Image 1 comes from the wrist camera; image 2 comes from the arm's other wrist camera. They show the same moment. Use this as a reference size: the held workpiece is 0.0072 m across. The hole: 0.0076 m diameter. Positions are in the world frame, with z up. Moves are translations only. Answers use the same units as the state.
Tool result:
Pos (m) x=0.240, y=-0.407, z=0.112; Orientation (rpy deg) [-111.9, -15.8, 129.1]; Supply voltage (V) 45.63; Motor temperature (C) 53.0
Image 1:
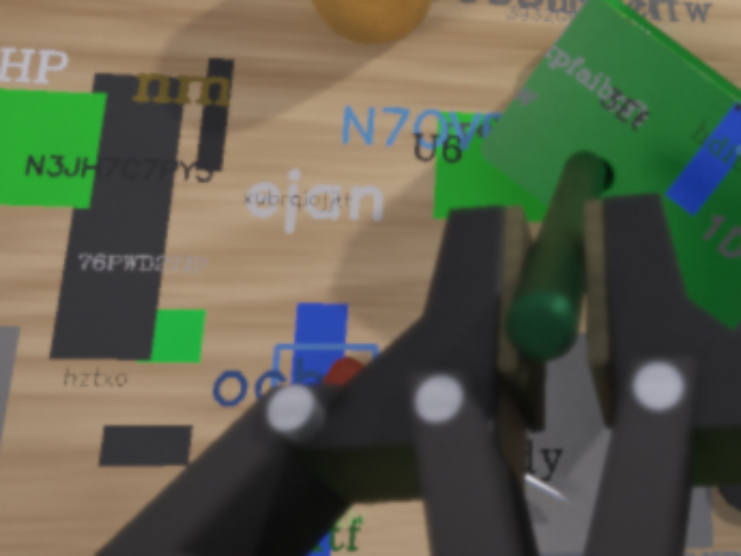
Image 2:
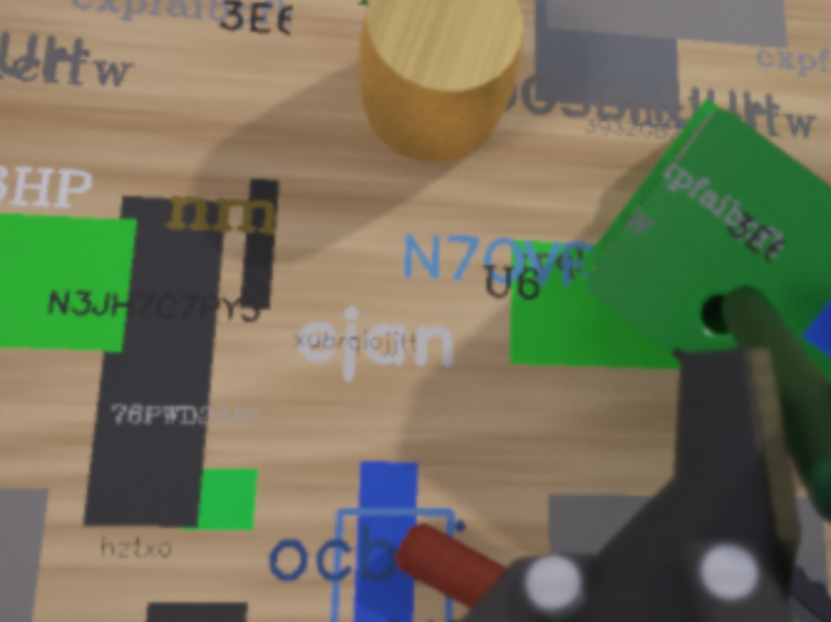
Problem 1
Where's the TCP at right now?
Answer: x=0.240, y=-0.407, z=0.112

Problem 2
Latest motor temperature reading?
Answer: 53.0 C
